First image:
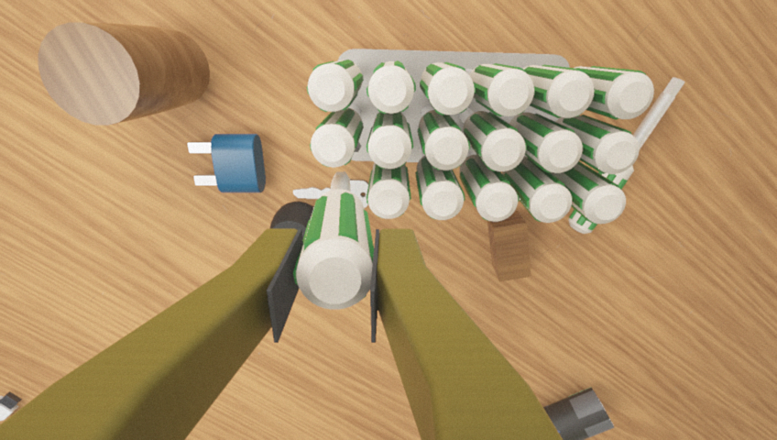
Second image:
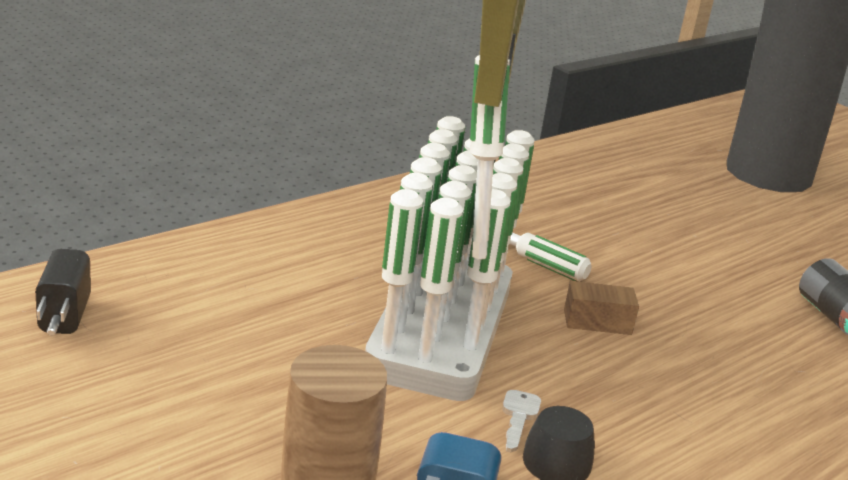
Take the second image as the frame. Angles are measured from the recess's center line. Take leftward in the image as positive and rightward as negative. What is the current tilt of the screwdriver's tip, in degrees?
-5°
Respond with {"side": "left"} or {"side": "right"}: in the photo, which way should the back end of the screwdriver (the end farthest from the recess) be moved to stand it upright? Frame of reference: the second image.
{"side": "right"}
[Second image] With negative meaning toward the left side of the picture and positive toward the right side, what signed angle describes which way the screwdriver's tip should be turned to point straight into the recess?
-5°
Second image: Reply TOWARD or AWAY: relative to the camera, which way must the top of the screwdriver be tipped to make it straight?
TOWARD
